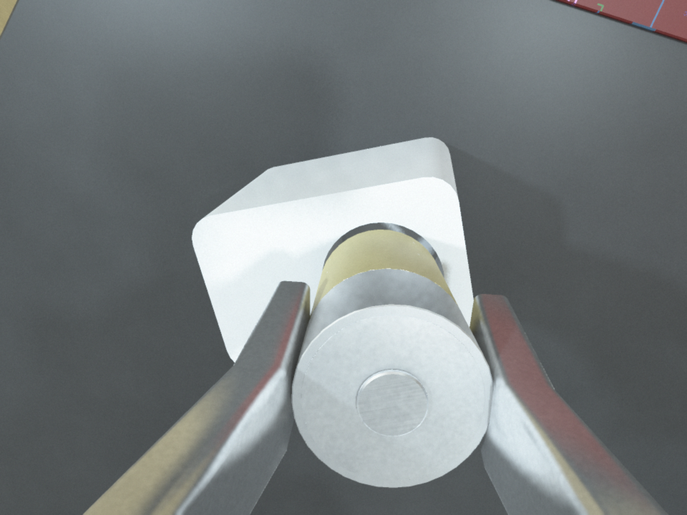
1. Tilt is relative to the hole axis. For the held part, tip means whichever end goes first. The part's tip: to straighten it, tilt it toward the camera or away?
Toward, by 8°.
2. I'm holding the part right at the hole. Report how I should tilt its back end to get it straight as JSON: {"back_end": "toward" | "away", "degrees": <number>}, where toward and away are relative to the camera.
{"back_end": "away", "degrees": 8}
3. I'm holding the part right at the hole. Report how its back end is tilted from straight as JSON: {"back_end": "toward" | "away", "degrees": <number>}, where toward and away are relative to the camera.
{"back_end": "toward", "degrees": 8}
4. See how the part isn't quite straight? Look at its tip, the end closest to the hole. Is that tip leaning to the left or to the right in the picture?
Left
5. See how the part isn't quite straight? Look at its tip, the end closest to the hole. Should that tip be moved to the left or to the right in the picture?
Right
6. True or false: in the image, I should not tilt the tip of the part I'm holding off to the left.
True
